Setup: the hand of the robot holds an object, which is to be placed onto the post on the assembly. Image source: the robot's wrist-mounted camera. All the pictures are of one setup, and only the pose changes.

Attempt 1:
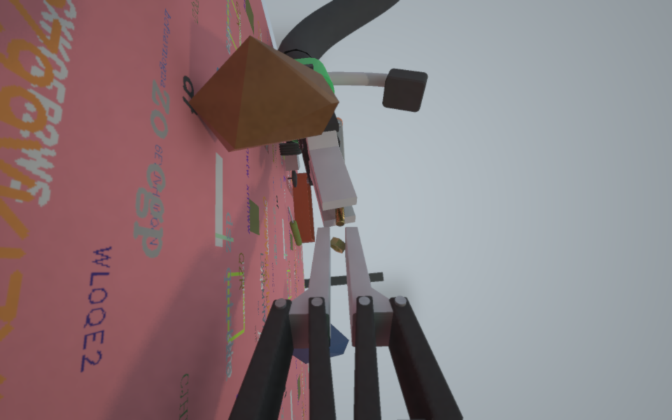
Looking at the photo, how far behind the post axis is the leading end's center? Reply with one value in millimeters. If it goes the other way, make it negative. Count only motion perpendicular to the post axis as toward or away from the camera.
5.5
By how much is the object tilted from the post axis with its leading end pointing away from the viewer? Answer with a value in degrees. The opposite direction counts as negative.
-9
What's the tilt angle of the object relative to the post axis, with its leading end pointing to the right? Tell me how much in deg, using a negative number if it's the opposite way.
33
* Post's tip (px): (340, 224)
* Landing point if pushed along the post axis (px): (339, 229)

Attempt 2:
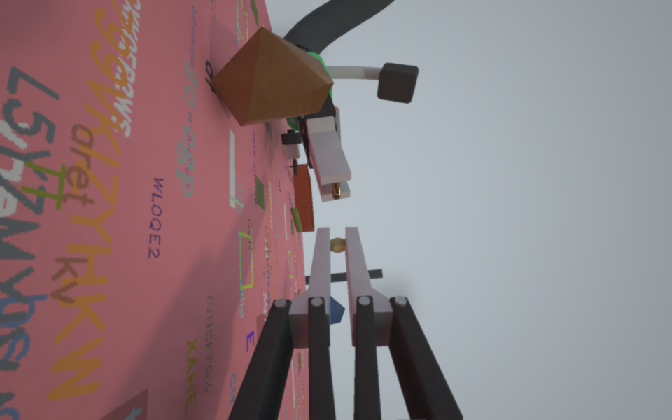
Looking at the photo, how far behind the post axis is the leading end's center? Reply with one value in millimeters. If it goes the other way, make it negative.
0.0
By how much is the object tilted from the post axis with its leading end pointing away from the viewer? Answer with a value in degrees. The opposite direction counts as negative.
0
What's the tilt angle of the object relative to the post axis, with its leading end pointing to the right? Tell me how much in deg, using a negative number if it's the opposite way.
0
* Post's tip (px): (336, 196)
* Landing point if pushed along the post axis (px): (336, 196)

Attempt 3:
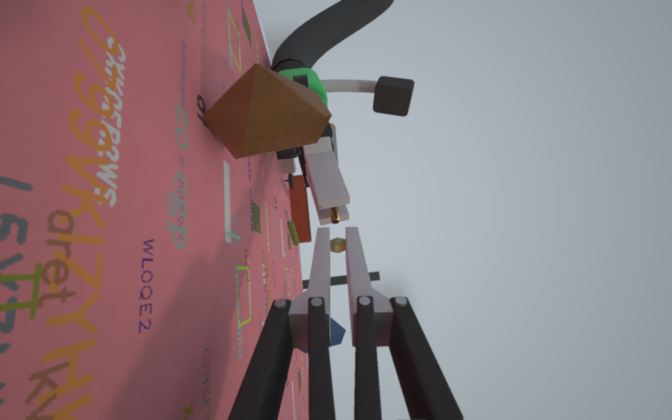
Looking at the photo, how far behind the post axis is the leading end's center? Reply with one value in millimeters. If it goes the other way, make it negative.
-7.5
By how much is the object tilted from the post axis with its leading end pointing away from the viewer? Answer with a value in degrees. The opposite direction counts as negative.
0
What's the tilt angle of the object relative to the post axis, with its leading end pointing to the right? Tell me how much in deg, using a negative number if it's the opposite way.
-2
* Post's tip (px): (335, 221)
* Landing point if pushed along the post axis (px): (335, 215)
